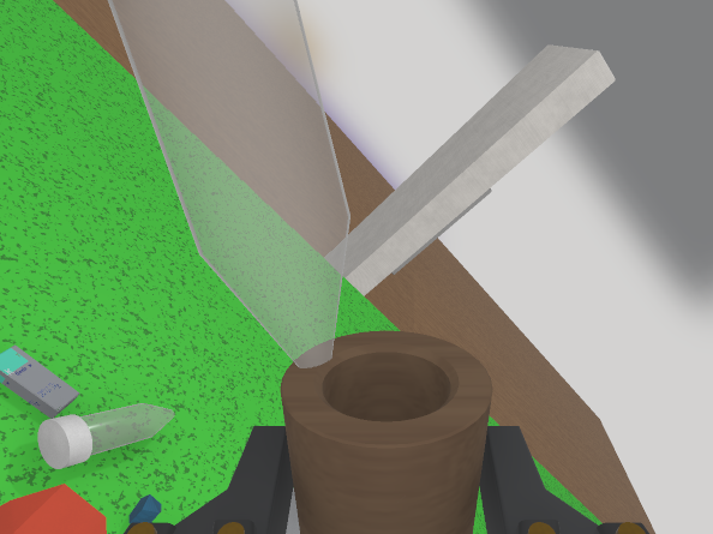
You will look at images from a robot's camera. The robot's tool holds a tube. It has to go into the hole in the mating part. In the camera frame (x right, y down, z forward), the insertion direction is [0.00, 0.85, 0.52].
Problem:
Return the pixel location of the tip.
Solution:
[314, 361]
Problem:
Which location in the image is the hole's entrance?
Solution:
[386, 377]
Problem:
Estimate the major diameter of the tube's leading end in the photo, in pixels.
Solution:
35 px
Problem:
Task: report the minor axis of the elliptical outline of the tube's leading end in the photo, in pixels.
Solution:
10 px
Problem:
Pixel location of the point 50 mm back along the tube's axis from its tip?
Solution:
[212, 24]
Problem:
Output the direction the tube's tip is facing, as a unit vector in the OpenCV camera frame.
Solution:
[0.23, 0.91, 0.33]
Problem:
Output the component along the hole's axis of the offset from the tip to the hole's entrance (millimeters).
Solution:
9.8 mm
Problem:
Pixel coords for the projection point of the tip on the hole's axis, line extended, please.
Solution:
[386, 333]
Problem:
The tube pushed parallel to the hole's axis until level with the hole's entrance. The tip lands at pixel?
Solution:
[319, 407]
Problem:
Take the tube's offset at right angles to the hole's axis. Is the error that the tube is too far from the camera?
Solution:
No
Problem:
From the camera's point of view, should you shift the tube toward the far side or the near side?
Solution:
The far side
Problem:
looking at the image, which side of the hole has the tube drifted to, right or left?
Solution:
left
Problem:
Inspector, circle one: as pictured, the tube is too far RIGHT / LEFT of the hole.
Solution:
Left
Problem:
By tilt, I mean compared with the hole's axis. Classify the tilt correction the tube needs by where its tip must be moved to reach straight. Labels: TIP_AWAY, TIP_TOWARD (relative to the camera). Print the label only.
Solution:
TIP_AWAY
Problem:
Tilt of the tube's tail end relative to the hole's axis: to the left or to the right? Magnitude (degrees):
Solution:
Left, 12°
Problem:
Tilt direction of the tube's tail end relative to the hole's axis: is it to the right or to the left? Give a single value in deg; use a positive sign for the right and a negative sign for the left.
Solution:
-12
